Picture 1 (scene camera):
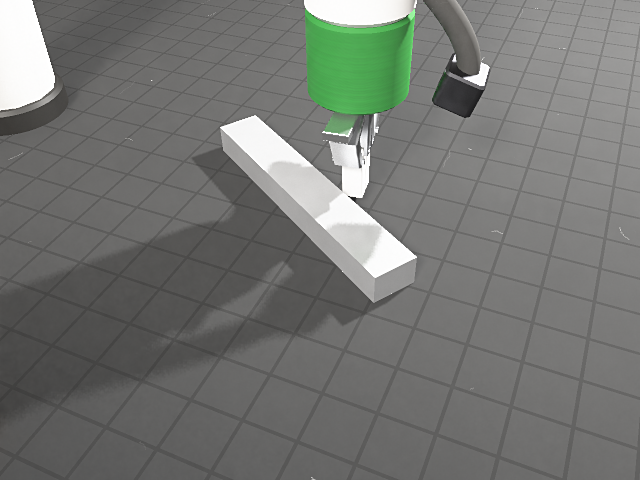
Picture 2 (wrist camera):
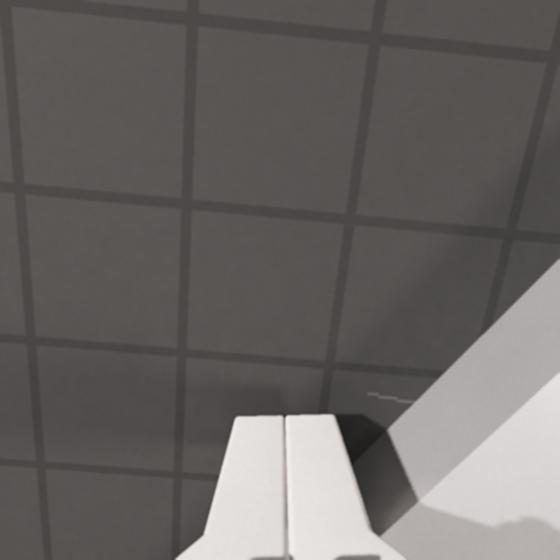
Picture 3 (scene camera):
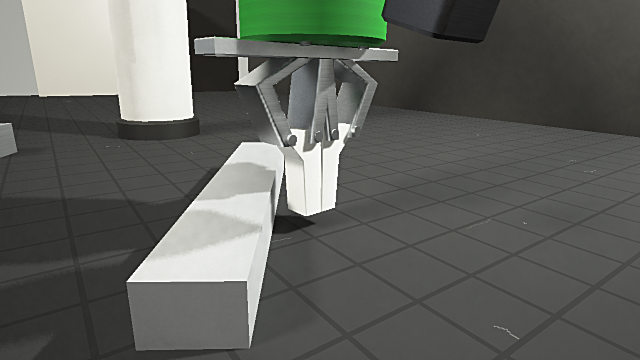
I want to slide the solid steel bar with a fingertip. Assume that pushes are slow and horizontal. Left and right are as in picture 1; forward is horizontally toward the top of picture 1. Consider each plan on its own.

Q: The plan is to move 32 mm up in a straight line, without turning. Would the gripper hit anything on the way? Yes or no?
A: No

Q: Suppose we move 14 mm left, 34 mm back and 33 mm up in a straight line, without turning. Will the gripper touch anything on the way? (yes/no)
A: yes

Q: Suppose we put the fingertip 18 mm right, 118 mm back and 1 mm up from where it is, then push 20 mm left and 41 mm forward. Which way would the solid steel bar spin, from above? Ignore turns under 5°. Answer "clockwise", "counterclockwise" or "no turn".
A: no turn

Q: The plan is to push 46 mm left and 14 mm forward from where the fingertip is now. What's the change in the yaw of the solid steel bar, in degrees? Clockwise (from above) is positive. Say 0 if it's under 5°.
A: -11

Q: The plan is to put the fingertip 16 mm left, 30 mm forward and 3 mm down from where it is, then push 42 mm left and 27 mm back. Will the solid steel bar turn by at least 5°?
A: Yes.

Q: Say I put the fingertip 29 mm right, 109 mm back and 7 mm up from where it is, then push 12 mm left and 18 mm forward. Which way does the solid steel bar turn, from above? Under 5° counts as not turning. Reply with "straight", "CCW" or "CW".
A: straight
